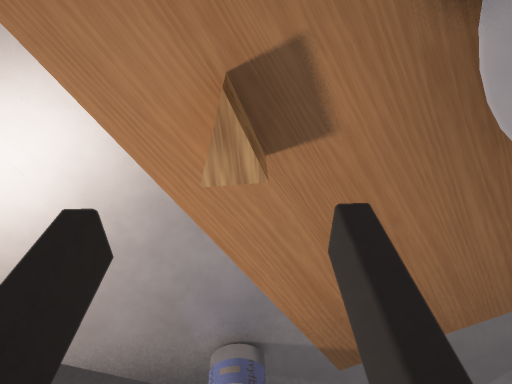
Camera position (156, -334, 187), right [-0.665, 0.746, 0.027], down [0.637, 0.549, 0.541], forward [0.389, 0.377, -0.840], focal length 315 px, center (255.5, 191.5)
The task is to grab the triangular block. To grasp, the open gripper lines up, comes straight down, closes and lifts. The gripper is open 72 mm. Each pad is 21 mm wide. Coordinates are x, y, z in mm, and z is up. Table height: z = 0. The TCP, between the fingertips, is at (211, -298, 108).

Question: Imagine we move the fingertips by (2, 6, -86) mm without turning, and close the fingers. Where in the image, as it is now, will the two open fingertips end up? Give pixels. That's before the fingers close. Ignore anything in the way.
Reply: (172, 140) and (299, 138)

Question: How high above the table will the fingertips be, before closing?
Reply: 22 mm

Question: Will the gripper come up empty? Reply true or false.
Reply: false
